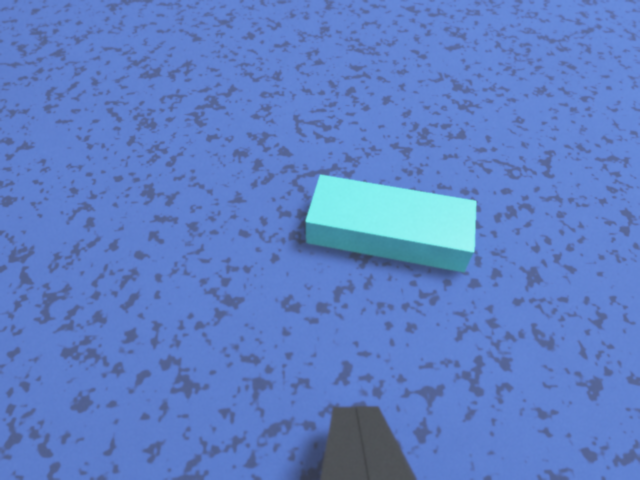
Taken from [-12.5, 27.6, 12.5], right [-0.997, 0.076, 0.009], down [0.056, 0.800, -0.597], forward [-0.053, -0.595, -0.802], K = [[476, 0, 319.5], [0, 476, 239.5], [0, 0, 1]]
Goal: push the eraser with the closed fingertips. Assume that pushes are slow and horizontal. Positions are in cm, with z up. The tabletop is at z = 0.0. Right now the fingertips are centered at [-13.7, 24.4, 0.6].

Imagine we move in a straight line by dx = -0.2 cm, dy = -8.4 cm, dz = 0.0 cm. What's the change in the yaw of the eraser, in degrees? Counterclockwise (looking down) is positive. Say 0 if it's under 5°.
-46
